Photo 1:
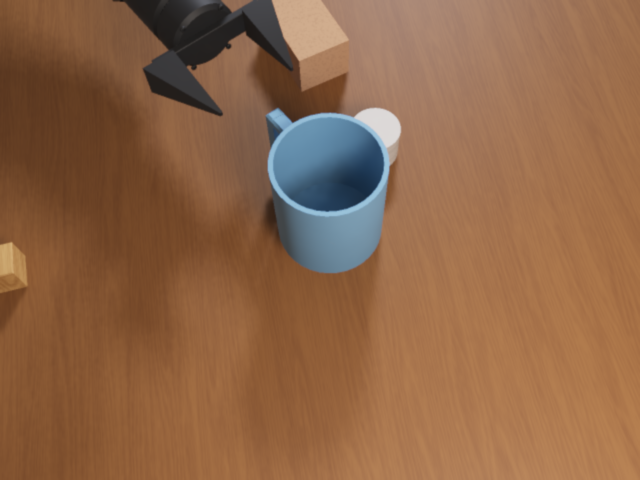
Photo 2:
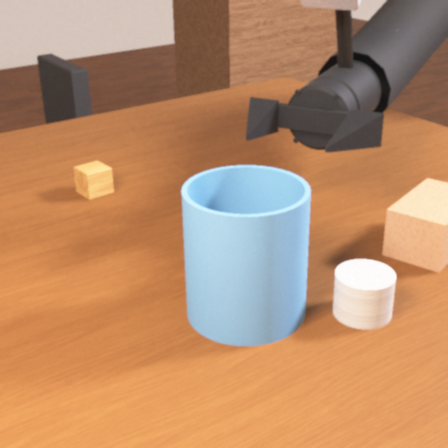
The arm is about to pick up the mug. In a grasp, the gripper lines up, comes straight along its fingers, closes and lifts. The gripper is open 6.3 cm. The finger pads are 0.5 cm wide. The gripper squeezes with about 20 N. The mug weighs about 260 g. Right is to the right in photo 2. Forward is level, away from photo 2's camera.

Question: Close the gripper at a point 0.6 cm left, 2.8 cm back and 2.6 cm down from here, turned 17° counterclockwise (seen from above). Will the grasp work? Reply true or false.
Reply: true
